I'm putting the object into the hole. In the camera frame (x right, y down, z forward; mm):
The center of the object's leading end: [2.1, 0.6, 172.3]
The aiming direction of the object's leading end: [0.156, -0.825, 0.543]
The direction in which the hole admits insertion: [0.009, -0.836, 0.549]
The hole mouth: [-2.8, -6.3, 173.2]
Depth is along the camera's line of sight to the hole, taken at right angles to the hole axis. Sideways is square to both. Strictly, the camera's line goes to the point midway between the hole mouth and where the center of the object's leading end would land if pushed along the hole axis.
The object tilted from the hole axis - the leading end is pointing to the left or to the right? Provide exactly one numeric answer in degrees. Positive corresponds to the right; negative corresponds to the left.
8.5

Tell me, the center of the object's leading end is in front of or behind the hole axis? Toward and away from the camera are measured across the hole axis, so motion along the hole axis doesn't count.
behind

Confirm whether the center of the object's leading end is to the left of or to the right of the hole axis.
right
